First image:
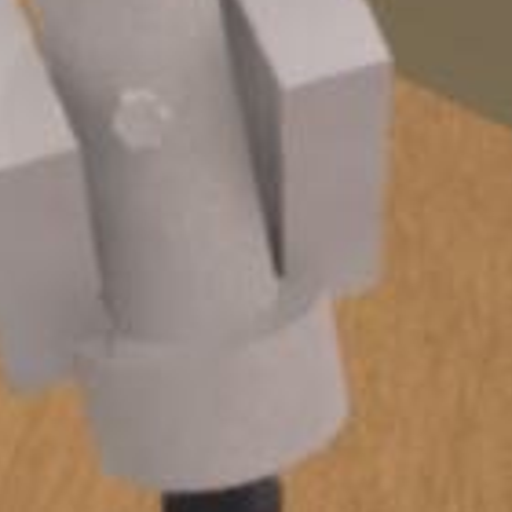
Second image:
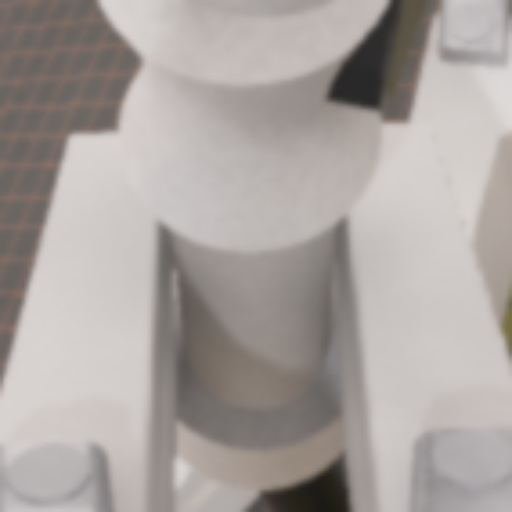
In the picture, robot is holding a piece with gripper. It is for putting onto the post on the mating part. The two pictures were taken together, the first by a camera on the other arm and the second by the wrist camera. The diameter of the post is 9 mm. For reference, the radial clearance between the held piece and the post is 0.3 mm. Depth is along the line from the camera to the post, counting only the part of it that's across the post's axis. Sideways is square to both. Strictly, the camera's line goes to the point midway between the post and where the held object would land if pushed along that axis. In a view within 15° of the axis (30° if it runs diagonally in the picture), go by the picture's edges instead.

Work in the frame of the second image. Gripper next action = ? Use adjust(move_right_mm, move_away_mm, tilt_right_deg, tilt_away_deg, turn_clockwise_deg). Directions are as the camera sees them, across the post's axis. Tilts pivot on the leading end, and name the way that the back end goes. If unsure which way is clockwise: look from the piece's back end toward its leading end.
adjust(0.0, 0.0, -9, 8, 0)
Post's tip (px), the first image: [222, 469]
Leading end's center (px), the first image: [222, 428]
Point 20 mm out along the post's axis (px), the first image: [224, 210]
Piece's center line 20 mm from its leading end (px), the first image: [163, 167]
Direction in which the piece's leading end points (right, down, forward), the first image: [0.20, 0.86, 0.47]
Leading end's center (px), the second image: [258, 384]
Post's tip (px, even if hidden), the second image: [266, 399]
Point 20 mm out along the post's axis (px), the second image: [213, 294]
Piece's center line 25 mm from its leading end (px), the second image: [254, 256]
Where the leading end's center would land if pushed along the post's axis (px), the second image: [266, 400]
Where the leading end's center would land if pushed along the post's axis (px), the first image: [222, 469]
